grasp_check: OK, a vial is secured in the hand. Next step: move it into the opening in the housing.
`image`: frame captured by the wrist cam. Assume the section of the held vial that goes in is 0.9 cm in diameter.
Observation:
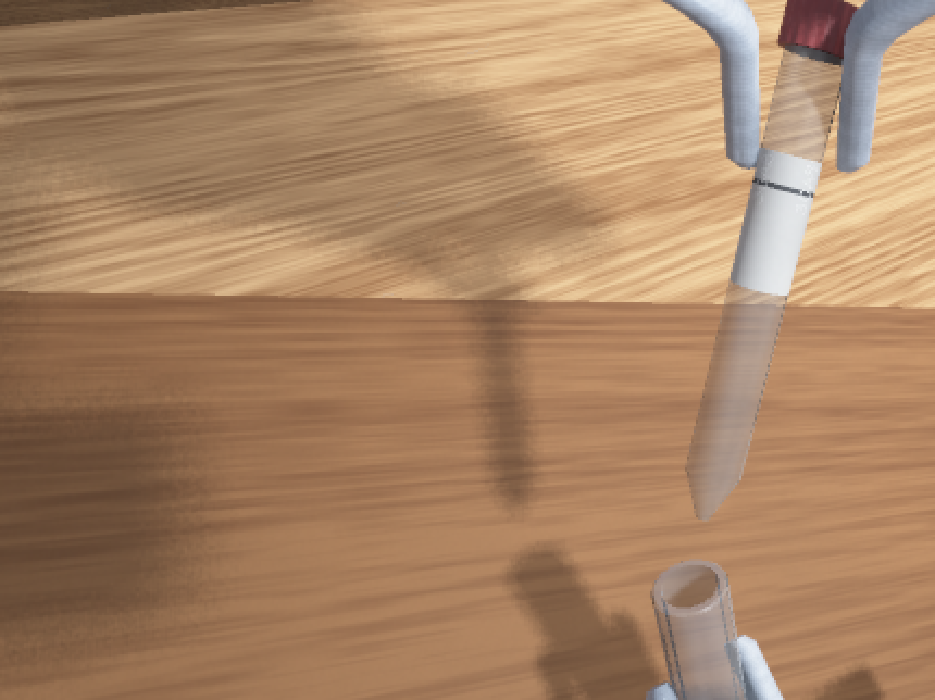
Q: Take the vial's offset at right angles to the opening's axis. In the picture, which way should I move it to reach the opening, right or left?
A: left
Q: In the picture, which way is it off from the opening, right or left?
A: right
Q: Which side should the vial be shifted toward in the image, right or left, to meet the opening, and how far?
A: Left, 4.0 mm
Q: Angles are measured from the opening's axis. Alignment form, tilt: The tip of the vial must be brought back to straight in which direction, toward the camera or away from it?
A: The tip must be brought back 8° away from the camera.
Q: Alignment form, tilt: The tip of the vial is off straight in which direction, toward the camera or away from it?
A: The tip is off straight by 8° toward the camera.
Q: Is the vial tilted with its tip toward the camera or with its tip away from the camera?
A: It's tilted 8° with its tip toward the camera.
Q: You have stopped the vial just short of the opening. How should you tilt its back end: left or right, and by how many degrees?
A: Left, 21°
